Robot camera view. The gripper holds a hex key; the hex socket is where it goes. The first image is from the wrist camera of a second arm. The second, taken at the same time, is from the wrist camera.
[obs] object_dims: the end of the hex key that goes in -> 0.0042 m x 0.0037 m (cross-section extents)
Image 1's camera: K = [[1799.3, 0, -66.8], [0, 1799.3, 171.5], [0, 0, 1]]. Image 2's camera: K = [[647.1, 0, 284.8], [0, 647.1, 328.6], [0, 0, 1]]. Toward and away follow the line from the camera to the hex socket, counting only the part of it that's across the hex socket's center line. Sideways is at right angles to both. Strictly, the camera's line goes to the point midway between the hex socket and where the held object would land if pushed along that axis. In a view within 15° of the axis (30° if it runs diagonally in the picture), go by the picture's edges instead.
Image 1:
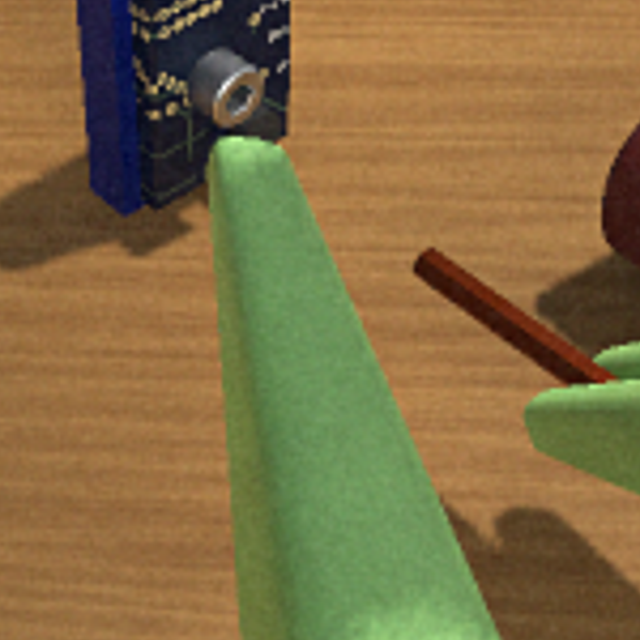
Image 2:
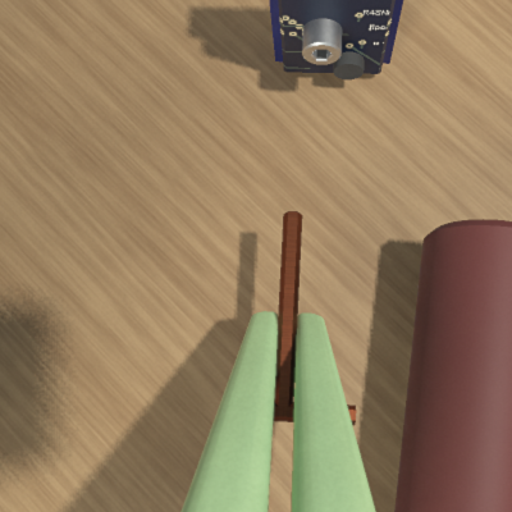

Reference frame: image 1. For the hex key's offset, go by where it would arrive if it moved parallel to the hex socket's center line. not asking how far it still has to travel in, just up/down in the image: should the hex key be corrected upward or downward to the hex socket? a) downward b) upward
b

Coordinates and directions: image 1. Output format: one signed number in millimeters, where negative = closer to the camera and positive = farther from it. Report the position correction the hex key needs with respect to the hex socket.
3.7

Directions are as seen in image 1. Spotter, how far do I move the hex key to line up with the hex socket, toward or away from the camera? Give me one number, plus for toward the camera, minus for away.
-3.7 mm

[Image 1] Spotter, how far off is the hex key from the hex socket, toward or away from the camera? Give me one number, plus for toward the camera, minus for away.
+3.7 mm
